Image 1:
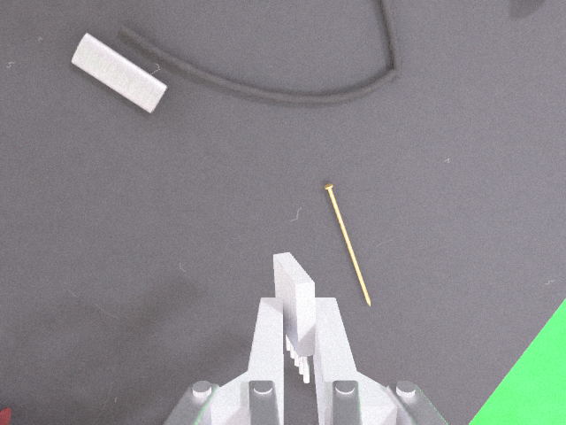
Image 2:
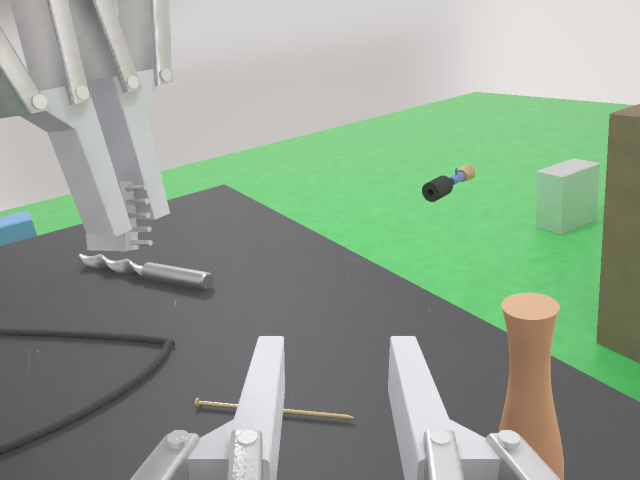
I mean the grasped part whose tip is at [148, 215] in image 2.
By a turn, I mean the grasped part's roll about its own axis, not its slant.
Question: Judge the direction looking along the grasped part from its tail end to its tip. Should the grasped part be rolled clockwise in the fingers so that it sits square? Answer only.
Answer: yes

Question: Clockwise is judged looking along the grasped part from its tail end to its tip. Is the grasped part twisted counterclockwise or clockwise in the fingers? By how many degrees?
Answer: 16° counterclockwise

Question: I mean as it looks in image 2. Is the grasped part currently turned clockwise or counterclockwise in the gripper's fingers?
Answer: clockwise
